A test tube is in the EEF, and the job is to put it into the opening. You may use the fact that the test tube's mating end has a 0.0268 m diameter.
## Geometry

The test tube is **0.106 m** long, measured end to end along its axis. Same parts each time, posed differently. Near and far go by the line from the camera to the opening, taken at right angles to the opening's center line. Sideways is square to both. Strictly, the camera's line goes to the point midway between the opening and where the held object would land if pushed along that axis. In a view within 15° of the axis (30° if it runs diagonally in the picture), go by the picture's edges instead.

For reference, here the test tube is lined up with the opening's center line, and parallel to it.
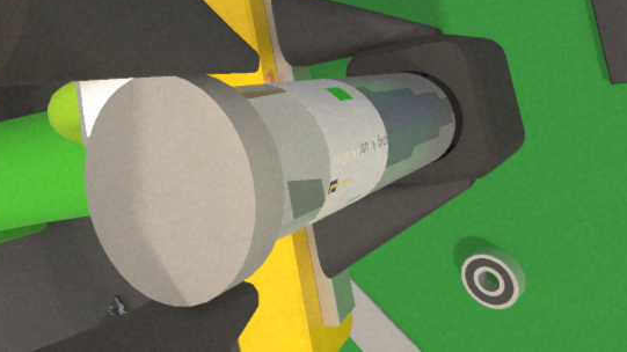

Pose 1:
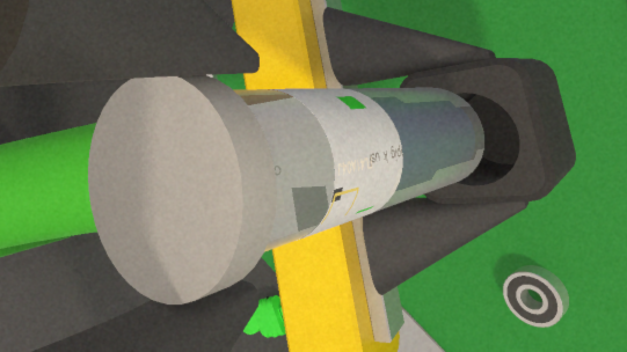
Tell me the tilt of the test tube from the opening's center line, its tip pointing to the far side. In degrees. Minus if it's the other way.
-2
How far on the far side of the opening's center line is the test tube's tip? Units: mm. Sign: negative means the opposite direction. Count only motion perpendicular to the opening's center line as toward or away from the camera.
2.2
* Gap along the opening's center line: 20.0 mm
